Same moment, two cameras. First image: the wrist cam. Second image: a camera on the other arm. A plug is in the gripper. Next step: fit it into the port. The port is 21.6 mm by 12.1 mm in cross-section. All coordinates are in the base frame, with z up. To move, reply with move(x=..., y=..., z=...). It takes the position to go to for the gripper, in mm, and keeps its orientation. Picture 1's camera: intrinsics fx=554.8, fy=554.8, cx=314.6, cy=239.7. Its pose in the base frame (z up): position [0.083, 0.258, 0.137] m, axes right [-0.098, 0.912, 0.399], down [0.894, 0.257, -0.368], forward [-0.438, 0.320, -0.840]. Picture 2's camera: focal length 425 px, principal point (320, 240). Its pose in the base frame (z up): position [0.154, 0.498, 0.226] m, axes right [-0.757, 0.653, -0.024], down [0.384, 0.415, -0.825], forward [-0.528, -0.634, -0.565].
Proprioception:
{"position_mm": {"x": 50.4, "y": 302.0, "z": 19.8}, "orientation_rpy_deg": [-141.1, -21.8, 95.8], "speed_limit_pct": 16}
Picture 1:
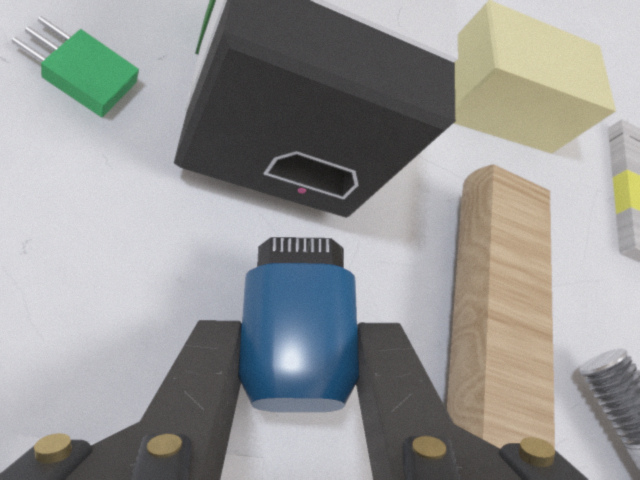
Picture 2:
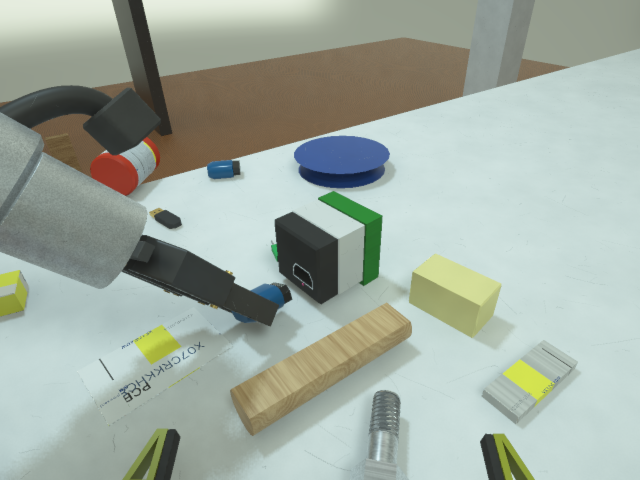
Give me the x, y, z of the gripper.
{"x": 50.4, "y": 302.0, "z": 19.8}
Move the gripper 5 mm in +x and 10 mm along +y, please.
move(x=55.4, y=312.0, z=19.8)
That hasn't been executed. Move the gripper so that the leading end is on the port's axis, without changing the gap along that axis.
move(x=50.4, y=302.0, z=23.6)
